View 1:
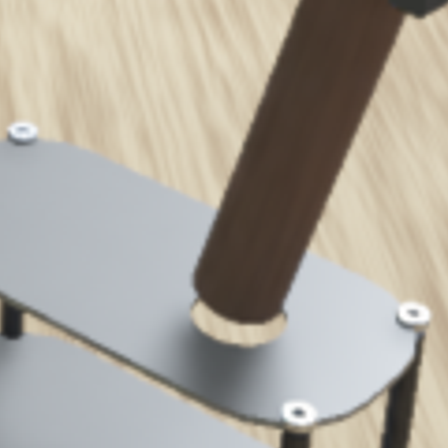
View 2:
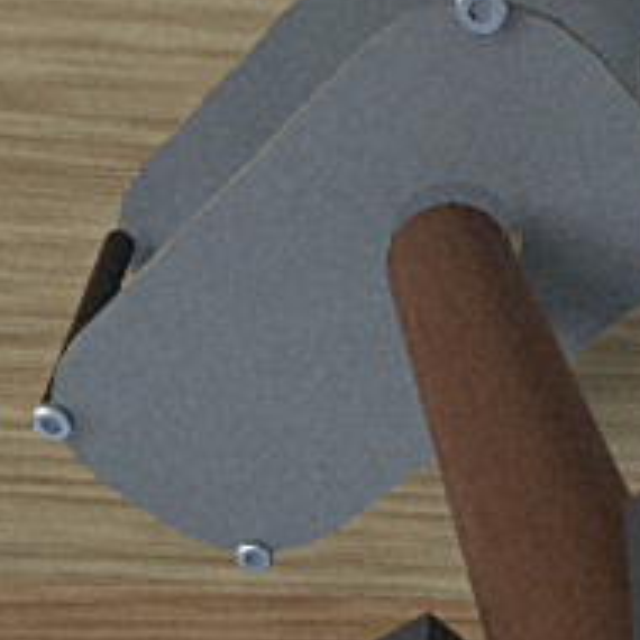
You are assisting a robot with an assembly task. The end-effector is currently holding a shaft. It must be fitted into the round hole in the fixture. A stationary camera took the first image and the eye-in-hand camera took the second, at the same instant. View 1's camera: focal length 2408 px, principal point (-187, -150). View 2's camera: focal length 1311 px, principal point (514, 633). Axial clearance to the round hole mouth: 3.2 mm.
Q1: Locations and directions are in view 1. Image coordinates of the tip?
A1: (235, 296)
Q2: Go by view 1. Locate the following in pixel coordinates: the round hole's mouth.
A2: (239, 314)
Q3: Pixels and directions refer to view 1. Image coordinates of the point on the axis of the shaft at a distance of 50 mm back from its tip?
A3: (321, 82)
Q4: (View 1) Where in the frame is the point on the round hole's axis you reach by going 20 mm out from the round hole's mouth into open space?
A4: (249, 218)
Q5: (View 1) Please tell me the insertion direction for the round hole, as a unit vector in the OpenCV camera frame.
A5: [-0.01, 0.90, 0.43]
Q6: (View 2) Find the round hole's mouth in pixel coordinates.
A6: (456, 241)
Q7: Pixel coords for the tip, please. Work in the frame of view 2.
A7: (448, 261)
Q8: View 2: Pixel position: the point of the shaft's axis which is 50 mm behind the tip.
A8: (524, 467)
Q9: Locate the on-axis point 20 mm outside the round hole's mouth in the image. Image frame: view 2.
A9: (450, 334)
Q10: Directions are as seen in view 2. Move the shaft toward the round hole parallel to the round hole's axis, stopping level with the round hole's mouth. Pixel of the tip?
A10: (448, 247)
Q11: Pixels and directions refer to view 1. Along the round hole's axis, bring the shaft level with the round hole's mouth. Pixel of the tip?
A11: (233, 311)
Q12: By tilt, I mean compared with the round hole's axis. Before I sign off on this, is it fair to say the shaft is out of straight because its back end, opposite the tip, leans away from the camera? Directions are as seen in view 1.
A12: No
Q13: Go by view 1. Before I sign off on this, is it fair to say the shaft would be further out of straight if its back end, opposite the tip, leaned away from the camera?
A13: No
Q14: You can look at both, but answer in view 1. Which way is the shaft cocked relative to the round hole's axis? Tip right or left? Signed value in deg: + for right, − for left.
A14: -11.7
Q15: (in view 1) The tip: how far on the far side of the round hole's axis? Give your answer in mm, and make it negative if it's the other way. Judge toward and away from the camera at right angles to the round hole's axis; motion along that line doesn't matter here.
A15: 0.7
